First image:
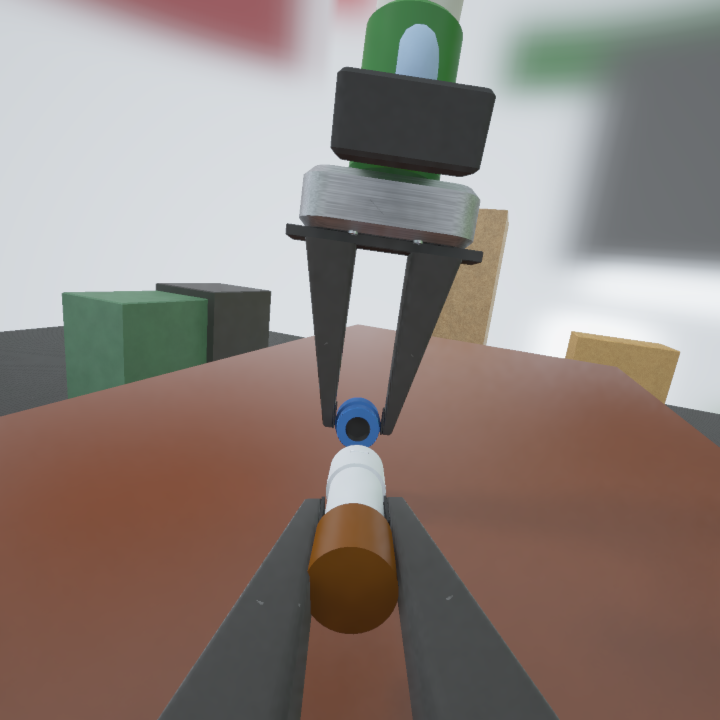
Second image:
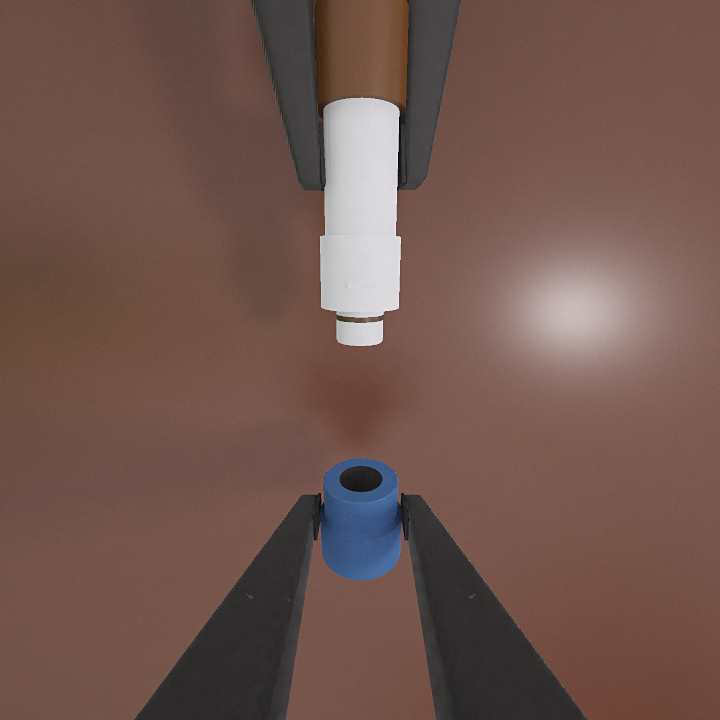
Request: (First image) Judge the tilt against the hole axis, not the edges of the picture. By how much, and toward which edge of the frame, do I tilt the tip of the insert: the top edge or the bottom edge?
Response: 4.0° toward the bottom edge
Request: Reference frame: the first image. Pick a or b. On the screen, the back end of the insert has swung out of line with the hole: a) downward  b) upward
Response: a
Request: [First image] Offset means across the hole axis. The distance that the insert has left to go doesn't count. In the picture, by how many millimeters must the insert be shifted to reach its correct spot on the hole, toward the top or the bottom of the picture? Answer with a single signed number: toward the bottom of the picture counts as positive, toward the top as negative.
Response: -3.7 mm
